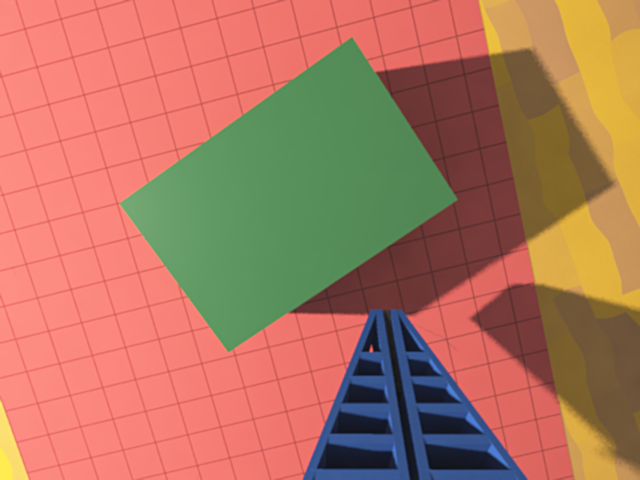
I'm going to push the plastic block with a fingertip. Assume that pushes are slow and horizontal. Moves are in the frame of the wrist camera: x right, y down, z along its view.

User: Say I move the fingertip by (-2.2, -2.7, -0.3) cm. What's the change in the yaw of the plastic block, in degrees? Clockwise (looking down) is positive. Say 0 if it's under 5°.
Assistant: 0

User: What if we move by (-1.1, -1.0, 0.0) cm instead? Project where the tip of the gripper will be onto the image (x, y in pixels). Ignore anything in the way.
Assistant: (348, 294)

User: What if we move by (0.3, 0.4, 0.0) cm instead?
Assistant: (393, 338)
